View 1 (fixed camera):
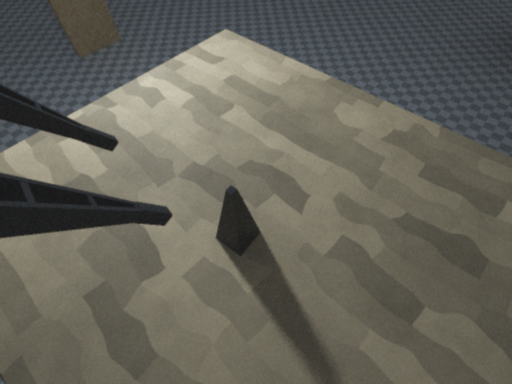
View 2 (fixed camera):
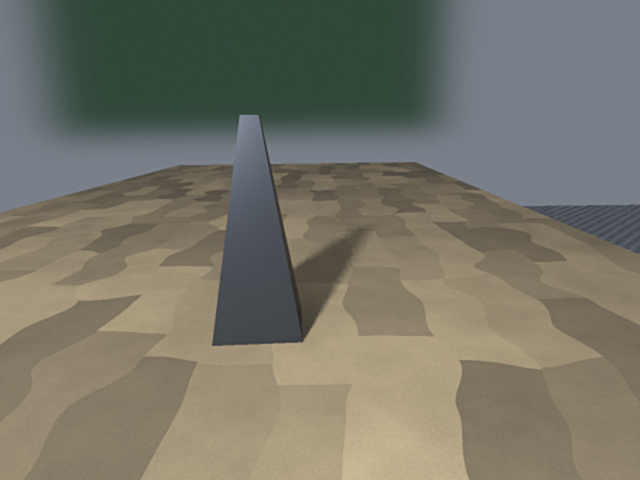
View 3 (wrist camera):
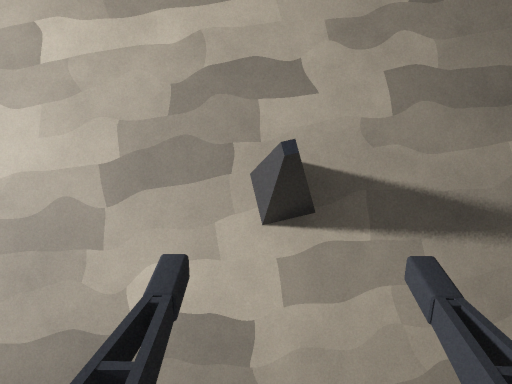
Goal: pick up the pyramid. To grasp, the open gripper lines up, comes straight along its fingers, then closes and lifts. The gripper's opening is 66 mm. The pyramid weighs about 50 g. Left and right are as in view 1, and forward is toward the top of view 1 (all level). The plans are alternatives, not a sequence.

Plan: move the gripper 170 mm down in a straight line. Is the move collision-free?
No

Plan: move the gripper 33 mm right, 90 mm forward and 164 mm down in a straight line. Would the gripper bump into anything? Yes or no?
Yes

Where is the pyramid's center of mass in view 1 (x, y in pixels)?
(236, 223)

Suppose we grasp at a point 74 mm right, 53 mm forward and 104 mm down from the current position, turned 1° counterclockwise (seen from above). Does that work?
Yes

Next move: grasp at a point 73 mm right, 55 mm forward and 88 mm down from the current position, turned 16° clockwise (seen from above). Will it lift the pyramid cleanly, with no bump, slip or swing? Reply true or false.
false

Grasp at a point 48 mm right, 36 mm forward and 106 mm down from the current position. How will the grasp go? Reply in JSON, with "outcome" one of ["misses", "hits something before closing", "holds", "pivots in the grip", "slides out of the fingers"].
{"outcome": "holds"}

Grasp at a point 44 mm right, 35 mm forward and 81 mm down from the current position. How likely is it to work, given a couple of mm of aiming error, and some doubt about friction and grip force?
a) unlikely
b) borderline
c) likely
b

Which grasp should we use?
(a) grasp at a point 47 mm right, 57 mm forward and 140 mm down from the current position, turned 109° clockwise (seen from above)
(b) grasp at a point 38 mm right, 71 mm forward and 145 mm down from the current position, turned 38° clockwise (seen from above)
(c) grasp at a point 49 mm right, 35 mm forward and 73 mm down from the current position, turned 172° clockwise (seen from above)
(c)

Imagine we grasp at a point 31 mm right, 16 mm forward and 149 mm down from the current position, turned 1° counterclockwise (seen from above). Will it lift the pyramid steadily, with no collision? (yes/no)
no

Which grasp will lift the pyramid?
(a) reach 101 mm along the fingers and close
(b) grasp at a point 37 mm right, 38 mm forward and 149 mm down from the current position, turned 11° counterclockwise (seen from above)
(b)

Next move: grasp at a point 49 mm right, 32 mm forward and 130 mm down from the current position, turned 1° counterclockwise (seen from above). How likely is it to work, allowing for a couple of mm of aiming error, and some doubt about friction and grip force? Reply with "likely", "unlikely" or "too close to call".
likely

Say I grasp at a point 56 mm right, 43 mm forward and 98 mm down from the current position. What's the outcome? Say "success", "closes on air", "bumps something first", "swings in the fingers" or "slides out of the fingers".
success
